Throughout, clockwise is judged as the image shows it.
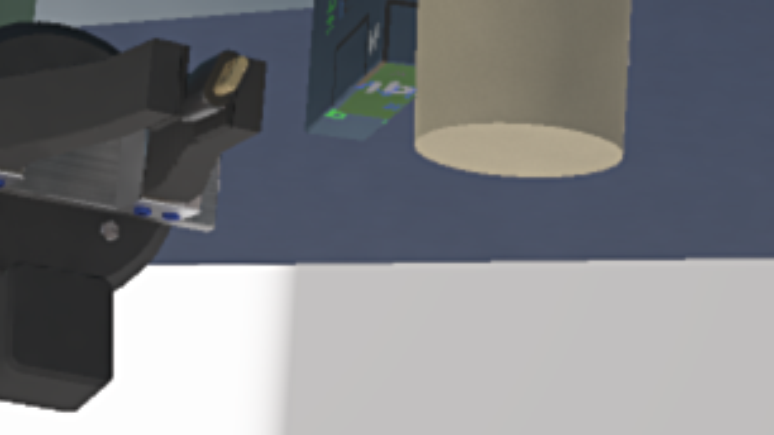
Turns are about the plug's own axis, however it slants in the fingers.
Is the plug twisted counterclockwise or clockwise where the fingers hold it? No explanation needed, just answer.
Clockwise
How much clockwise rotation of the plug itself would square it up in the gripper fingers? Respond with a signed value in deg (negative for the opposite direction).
-21
